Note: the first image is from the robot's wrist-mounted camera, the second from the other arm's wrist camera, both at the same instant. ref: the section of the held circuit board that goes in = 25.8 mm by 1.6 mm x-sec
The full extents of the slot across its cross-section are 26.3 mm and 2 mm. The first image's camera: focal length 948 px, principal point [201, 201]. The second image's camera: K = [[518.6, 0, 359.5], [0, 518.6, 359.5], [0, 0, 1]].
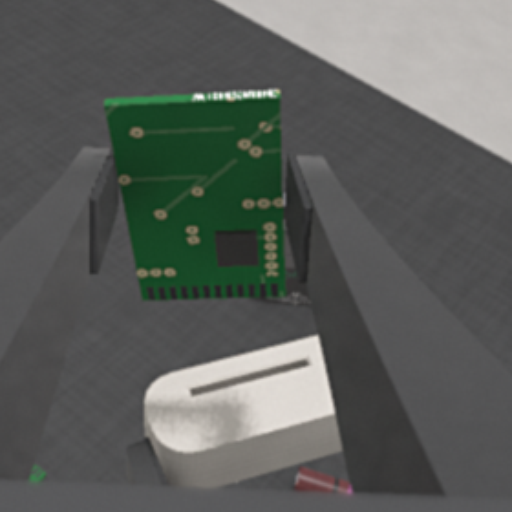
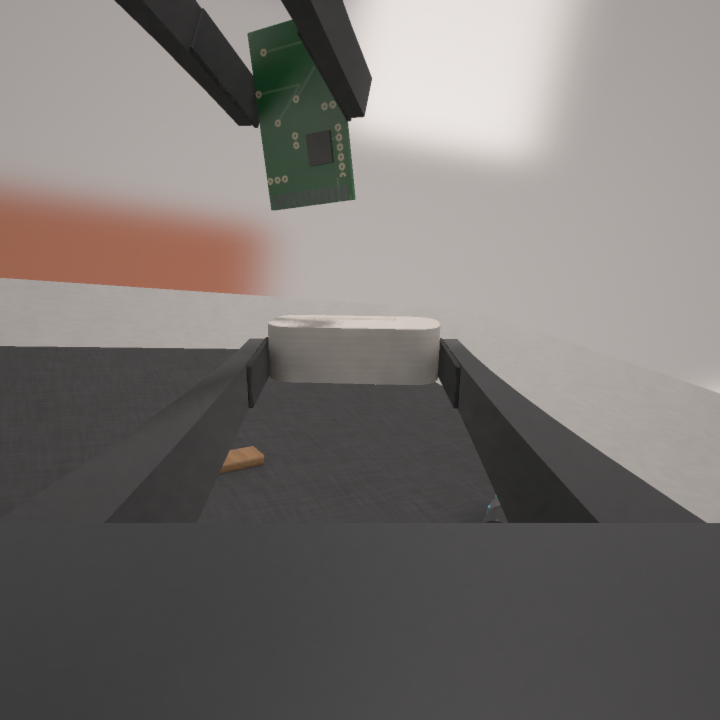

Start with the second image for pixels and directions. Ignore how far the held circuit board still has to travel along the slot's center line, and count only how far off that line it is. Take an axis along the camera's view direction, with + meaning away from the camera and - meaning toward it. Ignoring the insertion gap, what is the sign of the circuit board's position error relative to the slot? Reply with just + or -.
-
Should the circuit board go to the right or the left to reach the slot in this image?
The right
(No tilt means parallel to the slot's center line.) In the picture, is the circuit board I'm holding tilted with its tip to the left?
No
